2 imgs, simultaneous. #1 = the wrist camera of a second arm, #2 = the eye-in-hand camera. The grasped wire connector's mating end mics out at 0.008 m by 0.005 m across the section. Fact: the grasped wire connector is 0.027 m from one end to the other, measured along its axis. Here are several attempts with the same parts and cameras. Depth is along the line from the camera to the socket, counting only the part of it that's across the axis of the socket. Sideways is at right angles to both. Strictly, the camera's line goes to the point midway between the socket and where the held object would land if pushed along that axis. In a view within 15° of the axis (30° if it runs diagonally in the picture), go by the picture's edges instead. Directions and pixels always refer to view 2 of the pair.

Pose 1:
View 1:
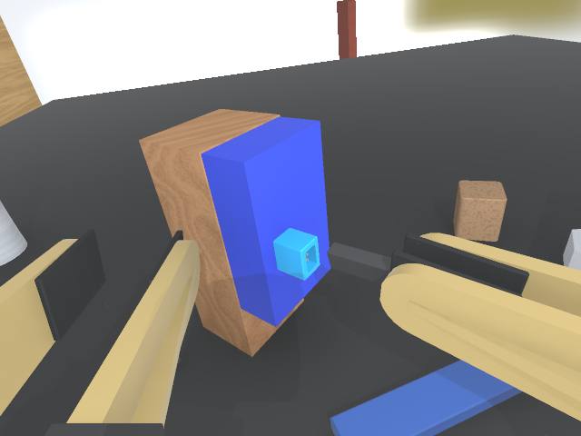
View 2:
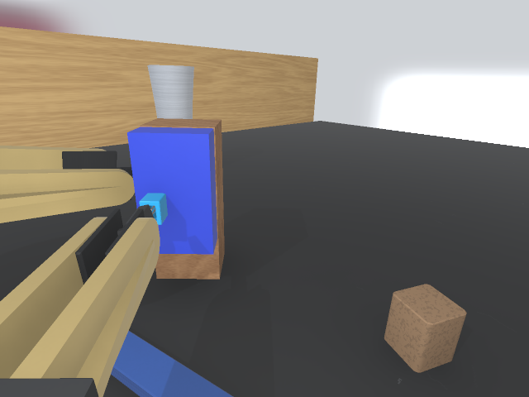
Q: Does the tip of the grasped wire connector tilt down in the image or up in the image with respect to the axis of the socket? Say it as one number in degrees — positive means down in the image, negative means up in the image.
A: 0
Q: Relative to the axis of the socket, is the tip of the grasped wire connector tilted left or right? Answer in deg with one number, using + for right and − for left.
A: -3
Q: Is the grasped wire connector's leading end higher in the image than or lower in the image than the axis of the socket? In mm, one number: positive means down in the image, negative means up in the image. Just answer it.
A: -3.8
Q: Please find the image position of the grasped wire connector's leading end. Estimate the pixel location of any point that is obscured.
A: (146, 212)
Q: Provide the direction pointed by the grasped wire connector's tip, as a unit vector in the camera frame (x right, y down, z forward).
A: [-0.08, -0.36, 0.93]
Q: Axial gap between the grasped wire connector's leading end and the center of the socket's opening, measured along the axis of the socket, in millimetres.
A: 7.7 mm

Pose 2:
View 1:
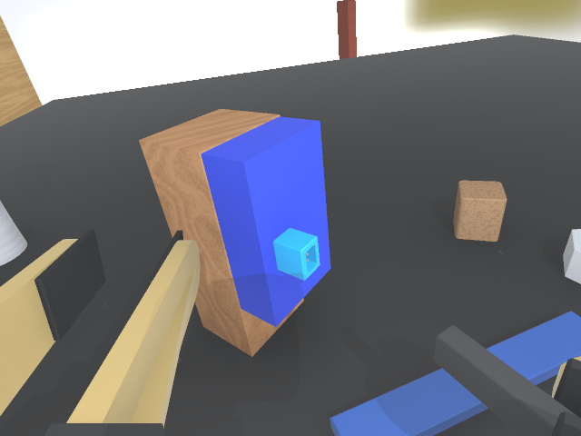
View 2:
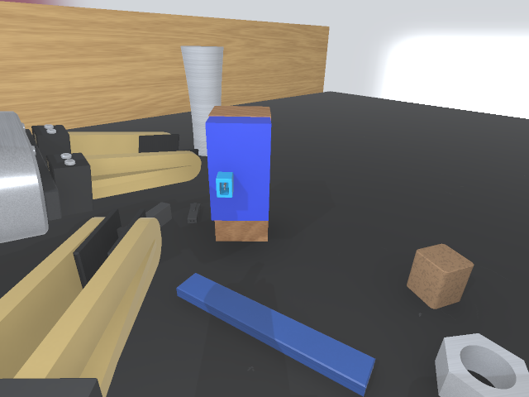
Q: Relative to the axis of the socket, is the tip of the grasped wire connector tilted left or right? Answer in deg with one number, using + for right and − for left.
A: 20
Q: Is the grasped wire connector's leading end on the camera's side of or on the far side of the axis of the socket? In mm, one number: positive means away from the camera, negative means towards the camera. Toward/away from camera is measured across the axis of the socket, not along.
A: -2.6
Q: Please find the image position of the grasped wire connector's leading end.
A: (166, 210)
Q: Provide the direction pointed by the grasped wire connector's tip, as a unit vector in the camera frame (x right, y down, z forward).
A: [0.36, -0.42, 0.84]
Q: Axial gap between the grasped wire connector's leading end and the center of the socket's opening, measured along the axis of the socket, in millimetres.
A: 48.8 mm

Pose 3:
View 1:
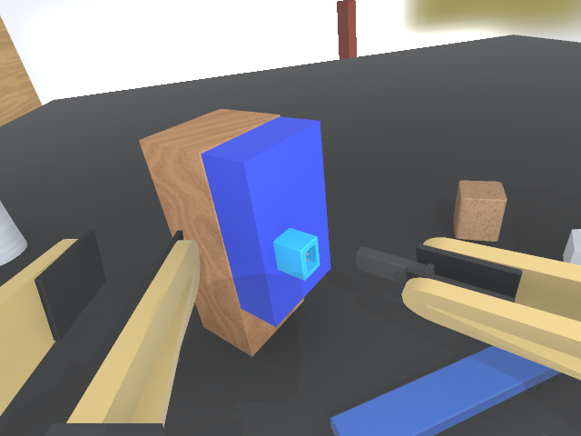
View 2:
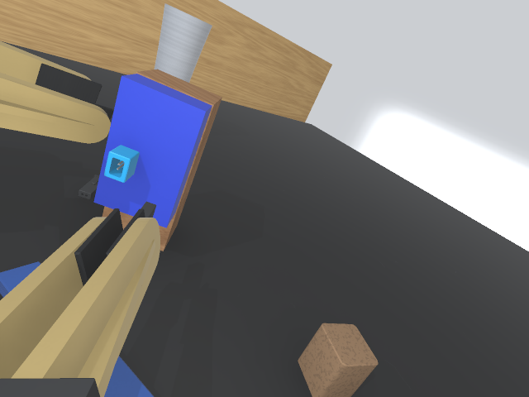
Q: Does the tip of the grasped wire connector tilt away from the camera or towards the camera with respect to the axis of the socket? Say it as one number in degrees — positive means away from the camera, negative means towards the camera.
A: 1
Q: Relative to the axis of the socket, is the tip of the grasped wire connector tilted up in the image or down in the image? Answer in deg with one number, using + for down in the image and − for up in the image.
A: -1
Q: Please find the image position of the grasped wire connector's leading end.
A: (149, 209)
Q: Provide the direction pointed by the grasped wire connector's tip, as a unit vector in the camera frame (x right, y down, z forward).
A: [-0.02, -0.42, 0.91]
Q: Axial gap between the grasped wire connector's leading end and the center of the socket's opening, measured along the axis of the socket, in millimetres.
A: 6.7 mm

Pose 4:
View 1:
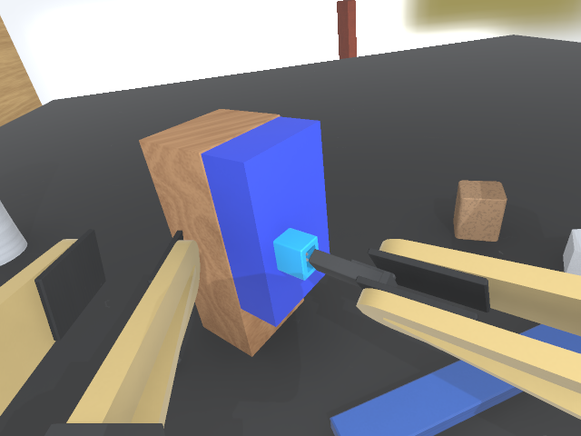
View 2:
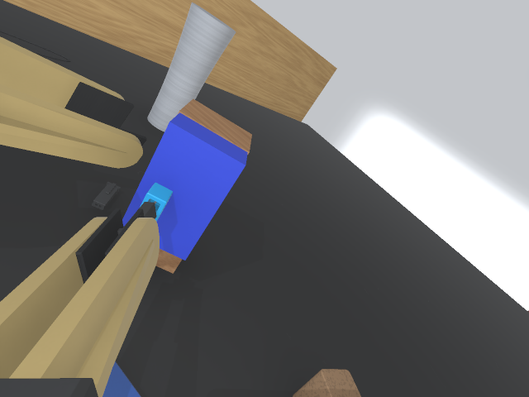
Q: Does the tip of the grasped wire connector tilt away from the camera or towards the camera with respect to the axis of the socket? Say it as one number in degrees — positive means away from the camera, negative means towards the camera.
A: 1
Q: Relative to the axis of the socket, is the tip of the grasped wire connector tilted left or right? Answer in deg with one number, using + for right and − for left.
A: 2
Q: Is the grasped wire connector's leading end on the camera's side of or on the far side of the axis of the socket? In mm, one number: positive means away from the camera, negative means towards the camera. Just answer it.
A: -0.3
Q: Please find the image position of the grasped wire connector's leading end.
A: (150, 209)
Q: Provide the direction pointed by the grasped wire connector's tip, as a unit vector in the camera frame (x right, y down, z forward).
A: [0.02, -0.43, 0.90]
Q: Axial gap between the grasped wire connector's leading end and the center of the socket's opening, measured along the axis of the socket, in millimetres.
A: 1.7 mm
